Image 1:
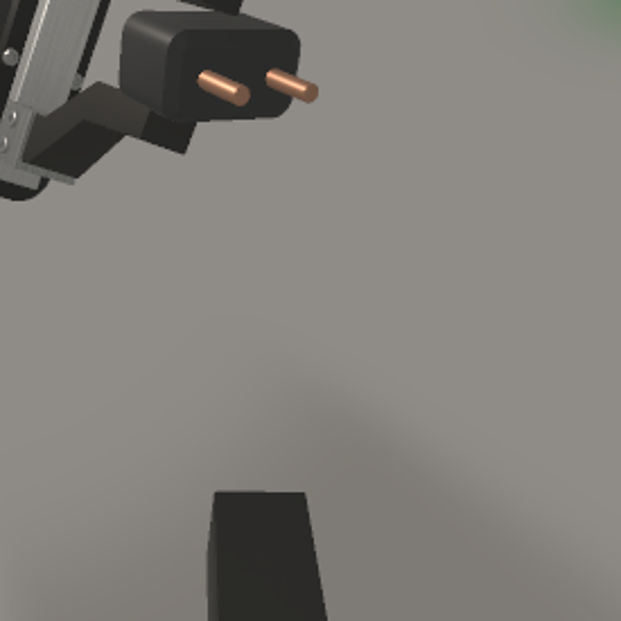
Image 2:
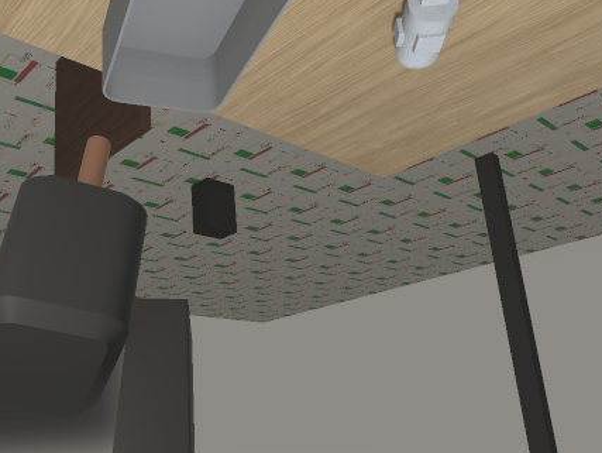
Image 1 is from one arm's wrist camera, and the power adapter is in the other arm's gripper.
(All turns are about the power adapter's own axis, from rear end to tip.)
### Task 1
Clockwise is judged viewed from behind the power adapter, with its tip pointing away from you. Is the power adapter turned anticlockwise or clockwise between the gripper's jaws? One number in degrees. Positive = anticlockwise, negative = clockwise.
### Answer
-19.2
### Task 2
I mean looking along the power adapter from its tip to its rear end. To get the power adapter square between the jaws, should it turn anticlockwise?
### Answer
no
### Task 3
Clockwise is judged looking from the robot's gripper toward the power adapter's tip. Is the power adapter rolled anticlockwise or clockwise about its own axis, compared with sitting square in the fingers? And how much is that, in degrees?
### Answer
clockwise, 19.2°
